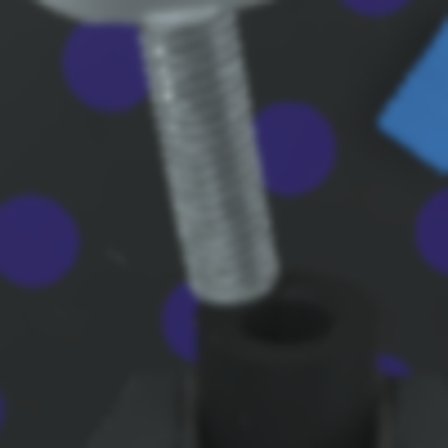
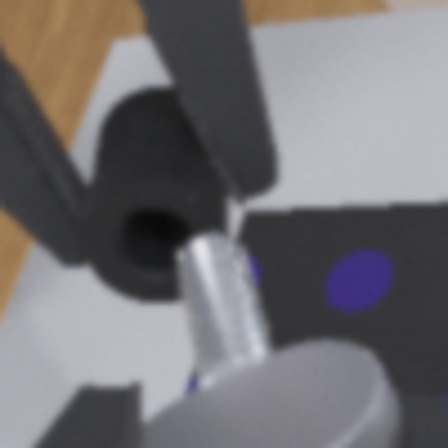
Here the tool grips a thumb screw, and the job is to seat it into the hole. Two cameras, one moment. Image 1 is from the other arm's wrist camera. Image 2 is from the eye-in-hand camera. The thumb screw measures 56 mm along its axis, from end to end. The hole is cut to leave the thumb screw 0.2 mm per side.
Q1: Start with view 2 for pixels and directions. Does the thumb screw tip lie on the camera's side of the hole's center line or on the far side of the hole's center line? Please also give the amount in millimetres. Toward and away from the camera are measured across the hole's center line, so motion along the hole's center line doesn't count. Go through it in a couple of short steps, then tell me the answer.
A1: View 2: leading end at (212, 265), hole at (155, 244)
View 1: leading end at (234, 281), hole at (286, 315)
Let g be the gap along the axis, d the offset away from view 2's camera, and s the offset to the right in view 2
s ≈ 8.0 mm
In view 2 it looks 2.2 mm out along the axis: 0.53 g + 0.85 d - 0.03 s = 2.2
In view 1 it looks 3.7 mm out along the axis: 0.86 g + 0.45 d + 0.24 s = 3.7
Solving: g = 0.8 mm, d = 2.3 mm
Answer: 2.3 mm to the far side

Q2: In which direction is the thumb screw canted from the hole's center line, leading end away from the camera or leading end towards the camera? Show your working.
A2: Leading end at (212, 265)
30 mm back along its center line: (238, 380)
If it were straight, that would be at (209, 396)
The difference has a component of 15.9 px towards the camera
At about 6.5 px/mm, that's 15.9 / 6.5 = 2.4 mm
Its tail end leans asin(2.4 / 30) = 5° that way, so its leading end points away from the camera
Answer: away

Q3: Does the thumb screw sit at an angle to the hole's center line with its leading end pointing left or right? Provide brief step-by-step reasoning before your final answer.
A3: Leading end at (212, 265)
30 mm back along its center line: (238, 380)
If it were straight, that would be at (209, 396)
The difference has a component of 27.8 px right
At about 8.13 px/mm, that's 27.8 / 8.13 = 3.4 mm
Its tail end leans asin(3.4 / 30) = 7° that way, so its leading end points left
Answer: left

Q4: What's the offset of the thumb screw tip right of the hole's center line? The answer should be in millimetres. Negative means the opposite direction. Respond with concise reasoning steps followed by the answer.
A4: Leading end at (212, 265), hole at (155, 244)
Gap along the axis ≈ 0.8 mm
Pushed straight in, it lands at (212, 262)
Its miss has a component of 57.7 px right
Scale that way ≈ 7.21 px/mm
Offset = 57.7 / 7.21 = 8.0 mm
Answer: +8.0

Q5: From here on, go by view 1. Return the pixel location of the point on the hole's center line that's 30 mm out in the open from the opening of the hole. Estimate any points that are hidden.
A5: (286, 52)

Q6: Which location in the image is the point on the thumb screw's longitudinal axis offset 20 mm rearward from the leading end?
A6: (204, 118)

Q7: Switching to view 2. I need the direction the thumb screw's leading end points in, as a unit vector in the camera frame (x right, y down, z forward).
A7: [-0.12, -0.54, 0.83]

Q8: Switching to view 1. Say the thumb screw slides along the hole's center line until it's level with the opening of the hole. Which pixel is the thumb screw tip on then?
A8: (234, 288)

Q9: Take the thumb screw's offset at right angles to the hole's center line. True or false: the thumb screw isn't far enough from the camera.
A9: False

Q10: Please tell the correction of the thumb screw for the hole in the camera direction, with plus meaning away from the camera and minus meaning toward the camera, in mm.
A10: -6.0 mm
